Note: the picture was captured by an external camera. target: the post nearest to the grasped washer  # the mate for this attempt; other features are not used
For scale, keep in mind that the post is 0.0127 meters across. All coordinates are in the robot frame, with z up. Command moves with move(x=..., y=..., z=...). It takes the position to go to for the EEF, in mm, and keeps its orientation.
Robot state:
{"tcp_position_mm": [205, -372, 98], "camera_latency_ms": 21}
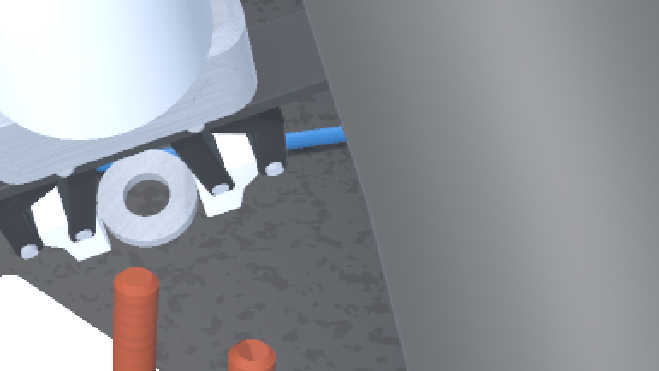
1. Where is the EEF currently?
[205, -372, 98]
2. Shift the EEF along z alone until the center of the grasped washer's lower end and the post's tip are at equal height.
move(x=205, y=-372, z=73)
